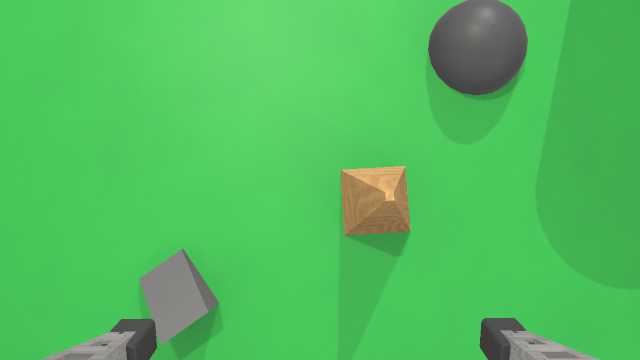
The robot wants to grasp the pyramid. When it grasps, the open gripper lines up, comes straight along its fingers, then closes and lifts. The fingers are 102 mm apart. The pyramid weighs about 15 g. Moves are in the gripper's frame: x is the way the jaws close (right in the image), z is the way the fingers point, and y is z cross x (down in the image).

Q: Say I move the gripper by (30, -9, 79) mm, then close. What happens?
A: The fingers miss it, and close on air.
